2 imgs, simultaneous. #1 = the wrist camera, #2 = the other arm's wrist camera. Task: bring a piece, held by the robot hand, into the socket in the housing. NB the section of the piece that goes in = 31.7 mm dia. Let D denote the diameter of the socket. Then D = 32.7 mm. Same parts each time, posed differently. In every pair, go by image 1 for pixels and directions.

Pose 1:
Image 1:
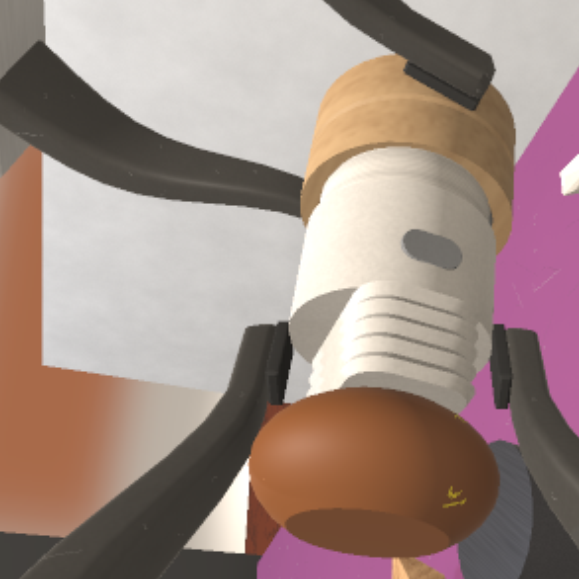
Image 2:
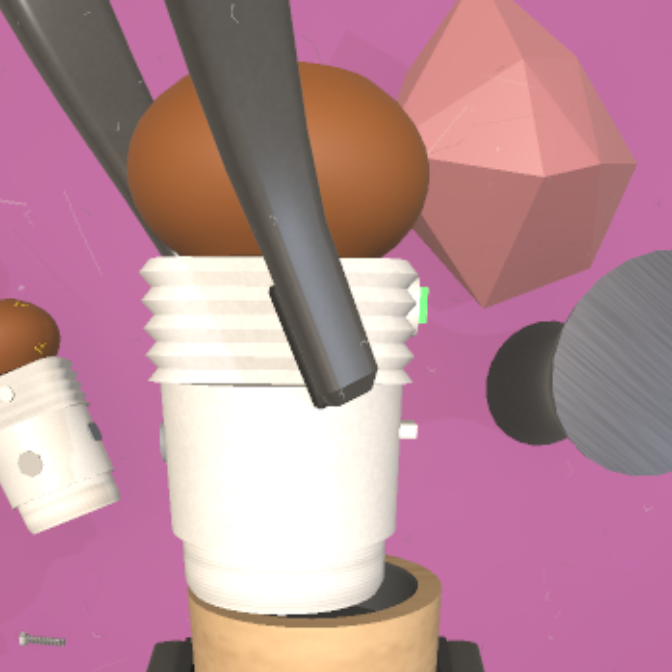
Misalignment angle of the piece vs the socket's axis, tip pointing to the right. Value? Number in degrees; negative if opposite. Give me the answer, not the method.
0
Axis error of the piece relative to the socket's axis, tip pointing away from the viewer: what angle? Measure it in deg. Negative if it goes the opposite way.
-1
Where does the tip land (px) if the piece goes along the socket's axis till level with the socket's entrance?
[405, 203]
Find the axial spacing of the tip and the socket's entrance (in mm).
0.4

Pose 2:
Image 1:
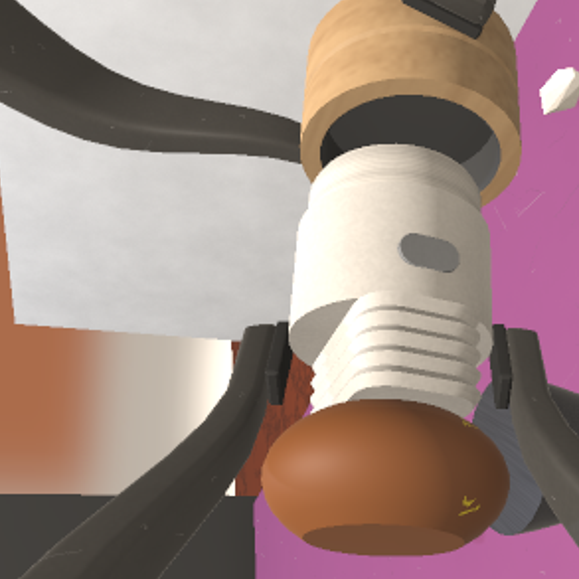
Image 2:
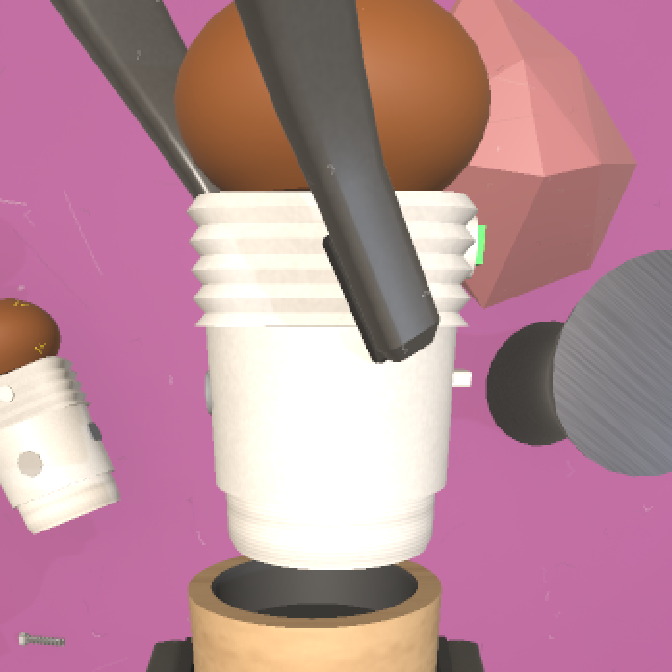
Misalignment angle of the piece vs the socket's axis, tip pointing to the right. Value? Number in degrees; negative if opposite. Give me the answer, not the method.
0
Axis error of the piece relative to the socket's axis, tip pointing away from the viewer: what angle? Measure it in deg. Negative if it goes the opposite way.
0
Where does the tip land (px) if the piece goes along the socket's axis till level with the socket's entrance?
[396, 166]
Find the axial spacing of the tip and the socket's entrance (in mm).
7.3

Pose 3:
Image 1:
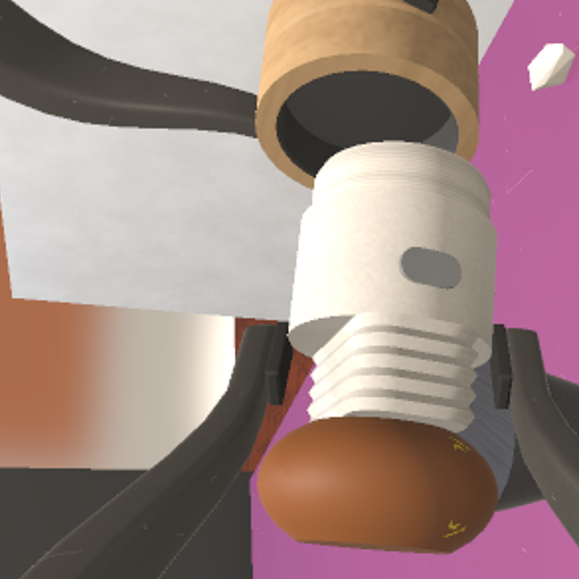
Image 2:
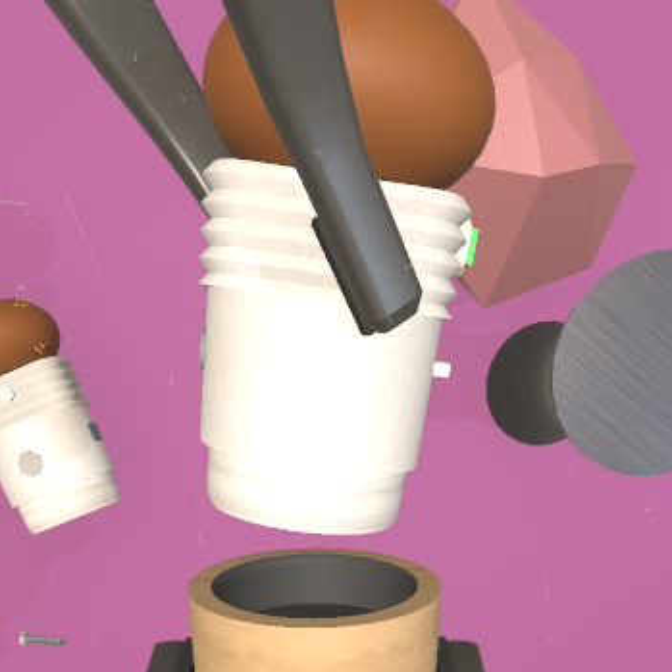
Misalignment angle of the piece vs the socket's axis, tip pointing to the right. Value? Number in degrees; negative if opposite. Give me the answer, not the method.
2
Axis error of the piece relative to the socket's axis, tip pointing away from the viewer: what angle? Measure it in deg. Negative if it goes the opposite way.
-7
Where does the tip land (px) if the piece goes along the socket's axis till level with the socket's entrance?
[404, 139]
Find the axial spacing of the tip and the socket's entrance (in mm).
10.5

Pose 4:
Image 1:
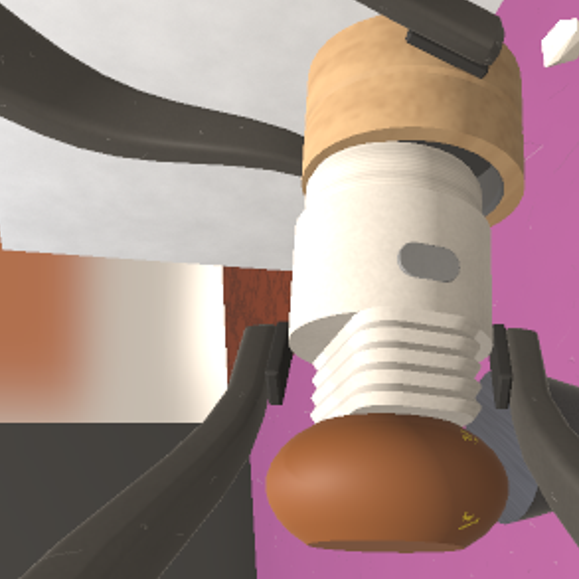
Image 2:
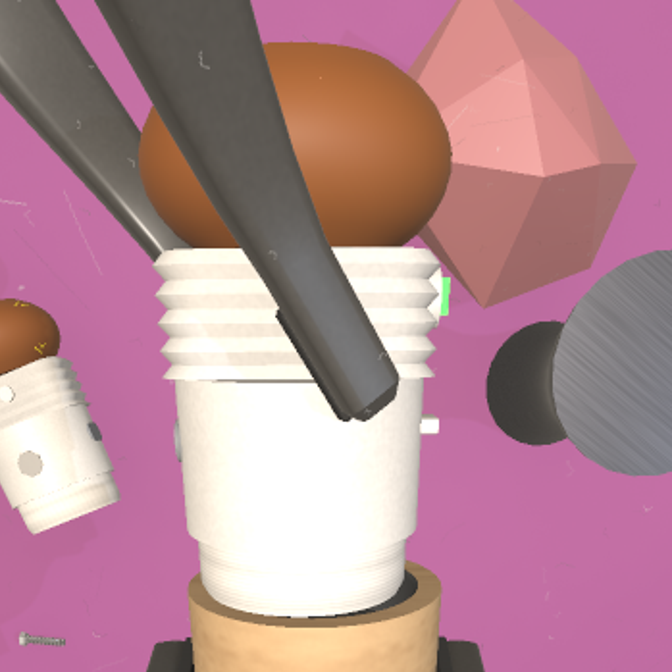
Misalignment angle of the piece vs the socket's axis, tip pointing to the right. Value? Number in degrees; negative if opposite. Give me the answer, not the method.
0
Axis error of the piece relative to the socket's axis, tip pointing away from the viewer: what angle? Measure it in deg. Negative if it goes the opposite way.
0
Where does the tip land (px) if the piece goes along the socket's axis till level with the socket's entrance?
[394, 183]
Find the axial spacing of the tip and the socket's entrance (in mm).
1.2
